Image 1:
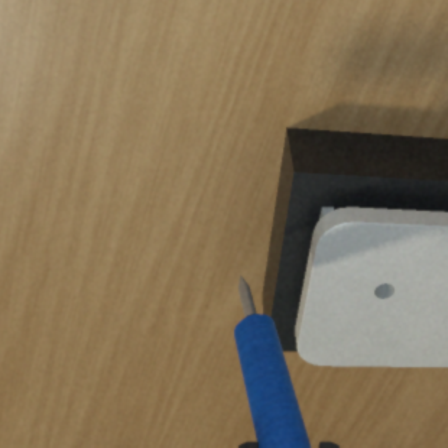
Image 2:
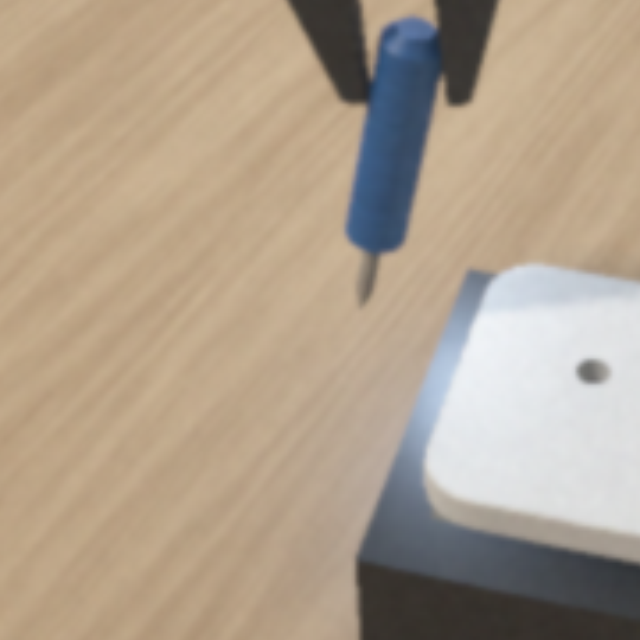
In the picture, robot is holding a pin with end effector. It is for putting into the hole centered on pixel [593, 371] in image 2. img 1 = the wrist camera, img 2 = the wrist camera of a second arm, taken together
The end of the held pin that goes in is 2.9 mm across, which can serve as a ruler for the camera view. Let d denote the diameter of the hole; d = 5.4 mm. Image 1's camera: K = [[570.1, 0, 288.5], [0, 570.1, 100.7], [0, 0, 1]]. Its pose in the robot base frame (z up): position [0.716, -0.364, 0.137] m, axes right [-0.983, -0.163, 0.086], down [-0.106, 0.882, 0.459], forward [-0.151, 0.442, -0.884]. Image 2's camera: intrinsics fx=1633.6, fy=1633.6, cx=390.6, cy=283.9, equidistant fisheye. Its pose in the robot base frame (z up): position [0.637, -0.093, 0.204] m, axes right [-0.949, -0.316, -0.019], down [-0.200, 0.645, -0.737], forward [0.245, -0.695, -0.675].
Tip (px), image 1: (240, 275)
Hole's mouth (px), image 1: (384, 291)
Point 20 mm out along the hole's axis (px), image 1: (405, 358)
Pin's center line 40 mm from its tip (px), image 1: (280, 432)
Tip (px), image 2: (360, 308)
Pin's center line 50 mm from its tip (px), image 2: (411, 49)
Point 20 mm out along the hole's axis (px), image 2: (602, 271)
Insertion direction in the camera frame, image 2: [0.02, 0.74, 0.68]
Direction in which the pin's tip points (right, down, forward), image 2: [-0.15, 0.70, 0.70]
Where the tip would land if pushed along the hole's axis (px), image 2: (360, 309)
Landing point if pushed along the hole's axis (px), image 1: (240, 275)

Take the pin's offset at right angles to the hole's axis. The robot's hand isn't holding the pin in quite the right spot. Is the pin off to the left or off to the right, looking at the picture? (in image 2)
It's off to the left.

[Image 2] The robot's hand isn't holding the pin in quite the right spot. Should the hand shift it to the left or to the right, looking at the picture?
It should shift it to the right.

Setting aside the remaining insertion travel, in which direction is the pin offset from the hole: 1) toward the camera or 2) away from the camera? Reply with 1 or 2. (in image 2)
2

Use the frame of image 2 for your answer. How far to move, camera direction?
12.3 mm toward the camera.

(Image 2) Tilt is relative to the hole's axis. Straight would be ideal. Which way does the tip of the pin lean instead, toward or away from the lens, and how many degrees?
Away from the lens, 2°

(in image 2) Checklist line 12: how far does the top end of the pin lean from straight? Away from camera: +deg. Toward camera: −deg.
-2°
